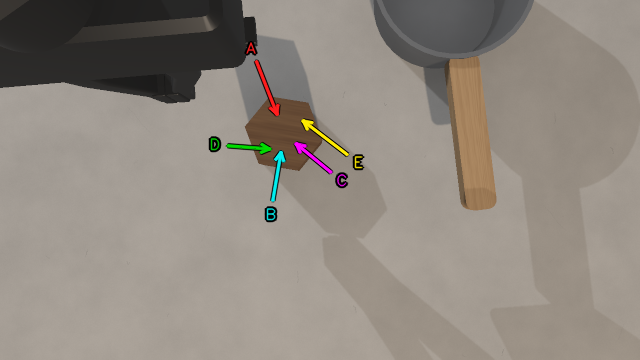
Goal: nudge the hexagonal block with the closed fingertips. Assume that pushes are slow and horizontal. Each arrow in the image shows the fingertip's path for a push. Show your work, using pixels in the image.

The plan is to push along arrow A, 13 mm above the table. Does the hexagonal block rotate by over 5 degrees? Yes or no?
Center of mass: (285, 135)
Path: (256, 61) to (277, 114)
The line of the push goes through the center of mass.
That leaves almost no lever to turn it.
Answer: No
